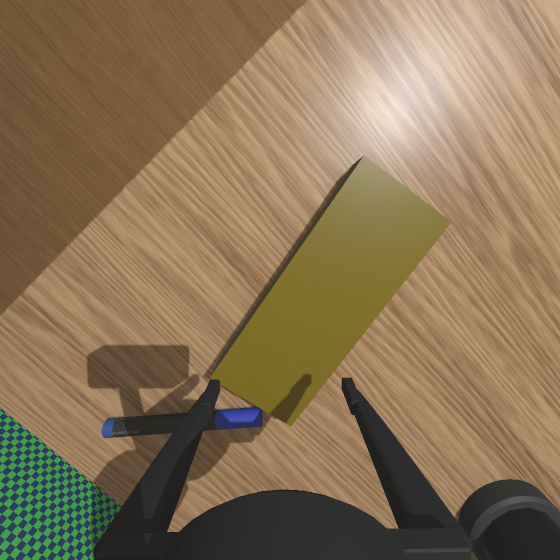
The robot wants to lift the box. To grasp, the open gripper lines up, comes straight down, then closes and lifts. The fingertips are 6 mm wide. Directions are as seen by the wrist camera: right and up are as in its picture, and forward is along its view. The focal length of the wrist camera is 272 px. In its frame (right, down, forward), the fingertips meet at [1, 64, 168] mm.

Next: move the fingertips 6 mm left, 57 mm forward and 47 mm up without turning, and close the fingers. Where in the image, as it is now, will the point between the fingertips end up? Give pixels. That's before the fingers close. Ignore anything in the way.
[273, 301]

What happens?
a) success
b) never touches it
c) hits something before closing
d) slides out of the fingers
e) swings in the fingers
c

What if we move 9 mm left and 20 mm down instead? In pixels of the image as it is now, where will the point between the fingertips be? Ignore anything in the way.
[266, 417]

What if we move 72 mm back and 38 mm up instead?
[281, 353]
